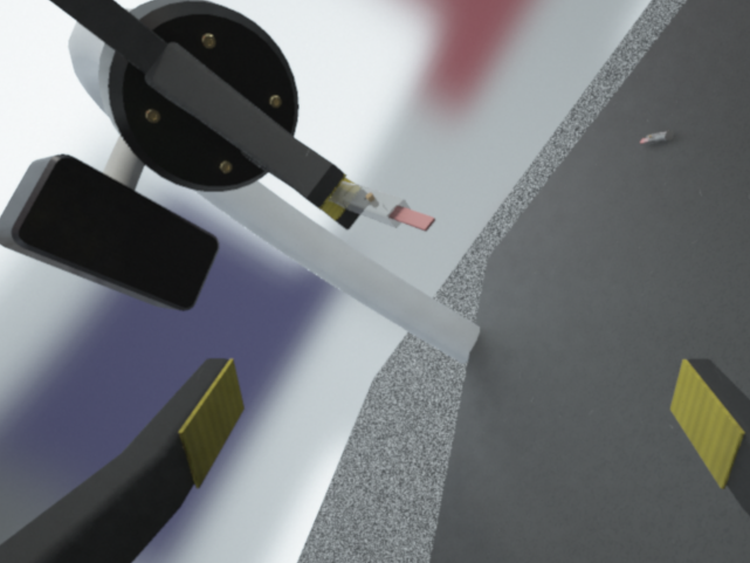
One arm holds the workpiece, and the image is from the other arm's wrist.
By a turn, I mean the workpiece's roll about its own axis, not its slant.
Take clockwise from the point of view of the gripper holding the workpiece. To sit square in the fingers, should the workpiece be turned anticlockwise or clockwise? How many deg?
clockwise, 12 degrees
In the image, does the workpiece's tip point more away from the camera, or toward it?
toward
